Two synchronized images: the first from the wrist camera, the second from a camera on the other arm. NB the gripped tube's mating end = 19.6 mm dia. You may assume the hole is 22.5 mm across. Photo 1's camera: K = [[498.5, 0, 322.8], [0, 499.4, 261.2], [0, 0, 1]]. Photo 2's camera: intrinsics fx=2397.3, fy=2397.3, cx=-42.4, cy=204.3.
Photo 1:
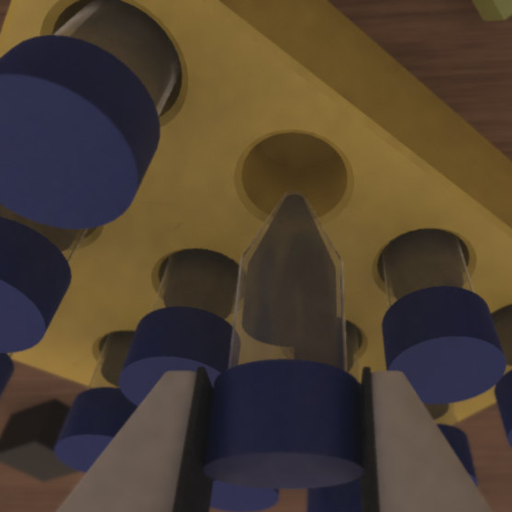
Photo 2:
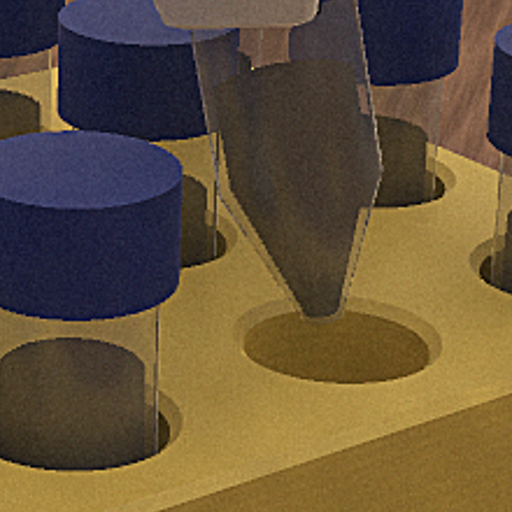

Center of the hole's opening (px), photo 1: (294, 183)
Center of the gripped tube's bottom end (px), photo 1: (294, 198)
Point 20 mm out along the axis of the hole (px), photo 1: (289, 247)
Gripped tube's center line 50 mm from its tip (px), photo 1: (285, 443)
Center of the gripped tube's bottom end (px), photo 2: (322, 317)
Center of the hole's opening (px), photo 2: (336, 337)
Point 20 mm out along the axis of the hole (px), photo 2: (345, 184)
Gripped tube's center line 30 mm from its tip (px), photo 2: (283, 82)
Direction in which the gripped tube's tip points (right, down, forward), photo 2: [0.20, 0.93, 0.31]
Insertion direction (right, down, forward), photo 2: [0.00, 0.93, 0.37]
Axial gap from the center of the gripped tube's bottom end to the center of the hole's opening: 3 mm
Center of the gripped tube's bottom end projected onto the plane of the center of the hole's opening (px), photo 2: (321, 335)
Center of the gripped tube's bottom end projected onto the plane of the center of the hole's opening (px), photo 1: (294, 191)
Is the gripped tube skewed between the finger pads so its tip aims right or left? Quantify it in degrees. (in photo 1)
0°
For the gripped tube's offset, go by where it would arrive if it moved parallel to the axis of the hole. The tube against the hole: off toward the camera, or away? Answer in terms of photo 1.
away
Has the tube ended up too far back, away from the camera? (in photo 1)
Yes
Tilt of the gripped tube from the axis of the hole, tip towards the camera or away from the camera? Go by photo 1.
Towards
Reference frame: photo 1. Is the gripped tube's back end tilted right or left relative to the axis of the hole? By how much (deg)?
Right, 1°
